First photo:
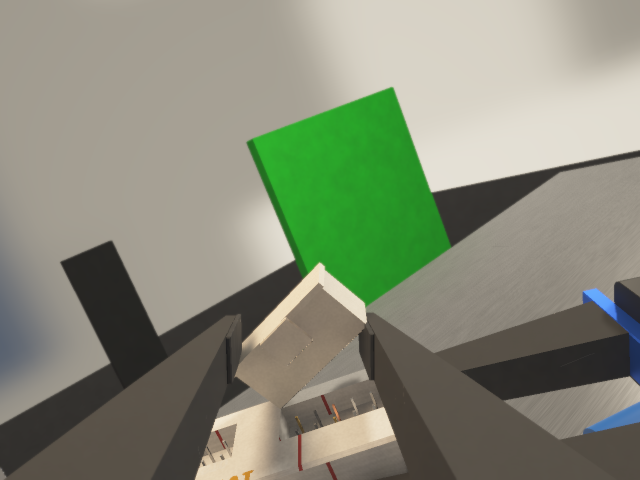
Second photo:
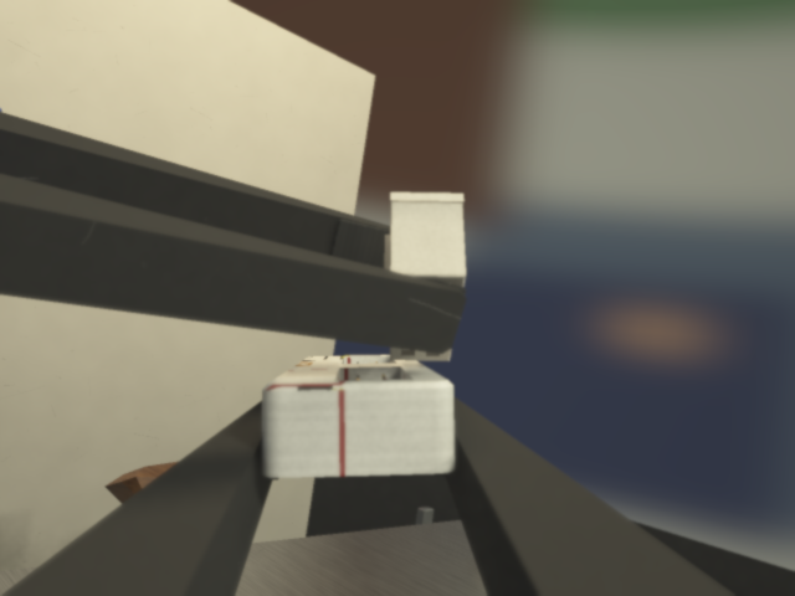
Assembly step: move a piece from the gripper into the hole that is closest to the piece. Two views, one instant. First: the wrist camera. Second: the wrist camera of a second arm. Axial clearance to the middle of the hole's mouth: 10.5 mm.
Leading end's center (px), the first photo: [323, 356]
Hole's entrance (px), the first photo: [341, 404]
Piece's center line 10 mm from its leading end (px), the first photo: [299, 336]
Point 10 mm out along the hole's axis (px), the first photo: [329, 377]
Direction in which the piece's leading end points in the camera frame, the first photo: [0.75, 0.63, 0.20]
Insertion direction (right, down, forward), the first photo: [0.35, 0.88, 0.33]
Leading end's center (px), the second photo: [423, 323]
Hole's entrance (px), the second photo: [371, 372]
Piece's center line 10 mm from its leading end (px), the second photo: [423, 284]
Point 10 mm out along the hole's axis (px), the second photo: [371, 326]
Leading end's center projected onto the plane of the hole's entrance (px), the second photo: [424, 371]
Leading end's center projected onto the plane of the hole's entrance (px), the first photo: [334, 382]
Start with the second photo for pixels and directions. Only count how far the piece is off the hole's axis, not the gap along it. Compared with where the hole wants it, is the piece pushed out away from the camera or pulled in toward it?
Pushed out
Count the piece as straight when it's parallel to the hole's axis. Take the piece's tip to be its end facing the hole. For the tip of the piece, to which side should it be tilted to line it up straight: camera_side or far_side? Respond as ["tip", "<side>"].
["tip", "far_side"]
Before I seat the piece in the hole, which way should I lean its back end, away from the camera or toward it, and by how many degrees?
Toward the camera, by 28 degrees.
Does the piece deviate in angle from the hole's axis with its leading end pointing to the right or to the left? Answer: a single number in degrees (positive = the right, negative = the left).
-1
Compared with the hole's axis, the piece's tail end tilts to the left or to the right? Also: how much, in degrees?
Right, 1°
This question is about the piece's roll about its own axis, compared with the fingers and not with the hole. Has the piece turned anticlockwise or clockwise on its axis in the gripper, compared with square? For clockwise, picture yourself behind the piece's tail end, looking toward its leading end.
Clockwise
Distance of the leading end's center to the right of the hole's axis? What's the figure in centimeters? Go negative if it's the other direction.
1.13
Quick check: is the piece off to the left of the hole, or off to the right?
It's off to the right.
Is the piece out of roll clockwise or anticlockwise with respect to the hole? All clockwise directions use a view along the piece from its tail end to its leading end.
Clockwise
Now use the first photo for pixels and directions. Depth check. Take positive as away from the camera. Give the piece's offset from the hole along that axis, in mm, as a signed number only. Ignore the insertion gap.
+11.5
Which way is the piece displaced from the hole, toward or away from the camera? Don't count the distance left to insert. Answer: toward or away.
away
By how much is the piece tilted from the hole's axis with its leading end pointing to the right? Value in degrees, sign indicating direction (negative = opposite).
27
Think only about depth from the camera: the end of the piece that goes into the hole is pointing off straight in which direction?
Toward the camera
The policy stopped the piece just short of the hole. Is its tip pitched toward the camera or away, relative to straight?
Its tip is pitched toward the camera.
